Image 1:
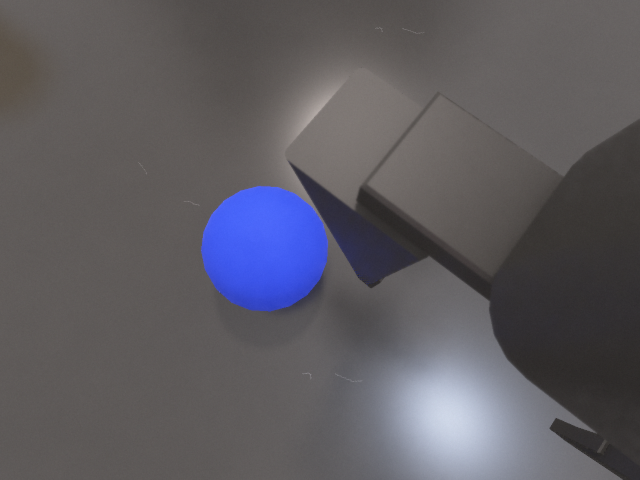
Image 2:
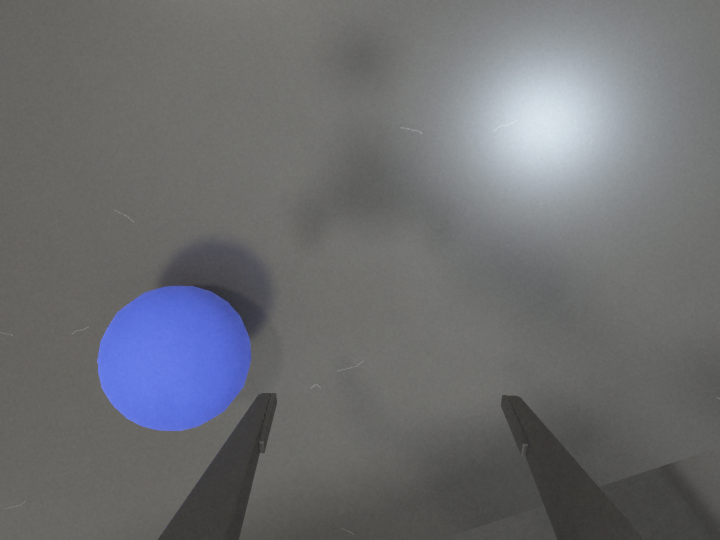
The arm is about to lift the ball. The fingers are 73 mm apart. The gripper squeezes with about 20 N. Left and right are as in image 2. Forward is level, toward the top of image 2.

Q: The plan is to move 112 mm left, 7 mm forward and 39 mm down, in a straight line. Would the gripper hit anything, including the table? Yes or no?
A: Yes
